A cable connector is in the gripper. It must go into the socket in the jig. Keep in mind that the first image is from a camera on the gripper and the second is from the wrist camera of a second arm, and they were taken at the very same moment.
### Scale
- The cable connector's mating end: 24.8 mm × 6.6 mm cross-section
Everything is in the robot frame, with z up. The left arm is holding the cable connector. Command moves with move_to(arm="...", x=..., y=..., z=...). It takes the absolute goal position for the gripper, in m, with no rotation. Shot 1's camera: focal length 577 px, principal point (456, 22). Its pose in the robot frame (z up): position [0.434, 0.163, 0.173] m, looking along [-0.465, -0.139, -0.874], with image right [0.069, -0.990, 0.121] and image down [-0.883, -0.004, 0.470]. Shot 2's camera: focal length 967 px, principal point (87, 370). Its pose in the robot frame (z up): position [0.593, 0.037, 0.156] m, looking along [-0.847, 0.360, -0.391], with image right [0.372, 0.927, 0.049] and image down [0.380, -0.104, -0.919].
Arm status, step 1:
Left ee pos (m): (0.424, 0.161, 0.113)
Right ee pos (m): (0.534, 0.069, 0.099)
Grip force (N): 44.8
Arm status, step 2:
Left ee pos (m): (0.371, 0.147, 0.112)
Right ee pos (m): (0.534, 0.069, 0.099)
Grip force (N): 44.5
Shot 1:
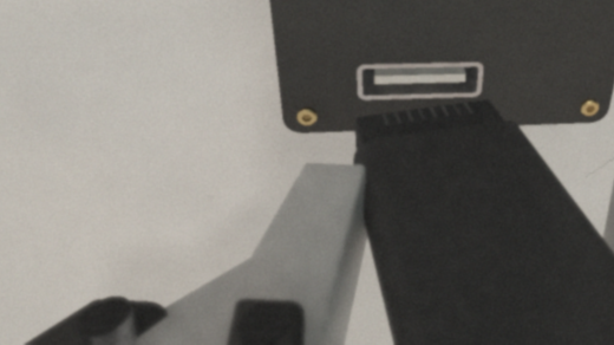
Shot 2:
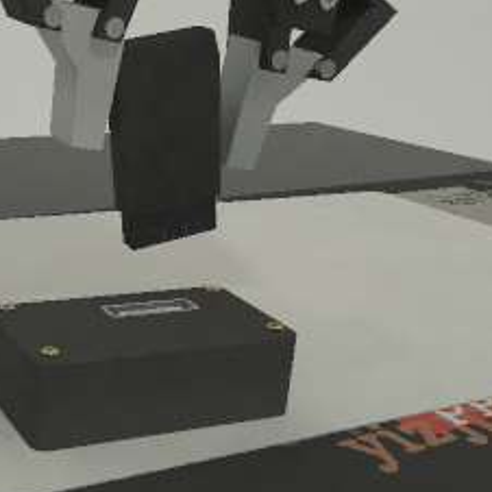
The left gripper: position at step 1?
(0.424, 0.161, 0.113)

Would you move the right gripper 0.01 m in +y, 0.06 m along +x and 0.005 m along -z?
move_to(arm="right", x=0.594, y=0.079, z=0.094)
